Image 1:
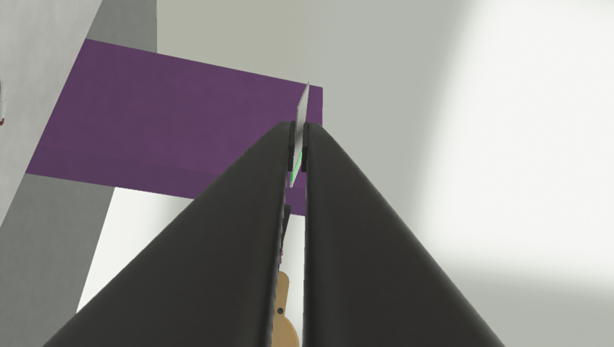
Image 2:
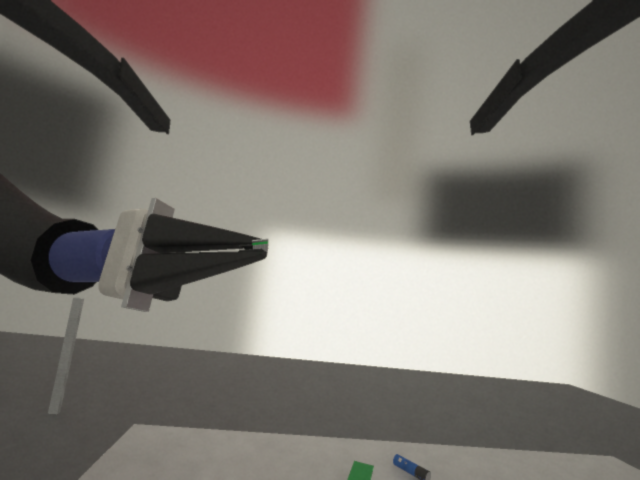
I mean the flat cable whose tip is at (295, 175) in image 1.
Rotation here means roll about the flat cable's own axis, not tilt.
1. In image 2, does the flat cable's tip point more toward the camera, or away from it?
Toward
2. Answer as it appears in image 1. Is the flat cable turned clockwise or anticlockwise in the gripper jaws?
Clockwise
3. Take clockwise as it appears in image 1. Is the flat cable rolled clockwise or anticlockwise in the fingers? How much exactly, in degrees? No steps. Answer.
Clockwise, 15°
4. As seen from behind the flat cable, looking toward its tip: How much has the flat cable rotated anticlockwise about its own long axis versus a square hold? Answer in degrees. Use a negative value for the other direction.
-15
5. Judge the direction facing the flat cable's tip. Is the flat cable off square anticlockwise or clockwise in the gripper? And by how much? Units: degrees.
Anticlockwise, 15°
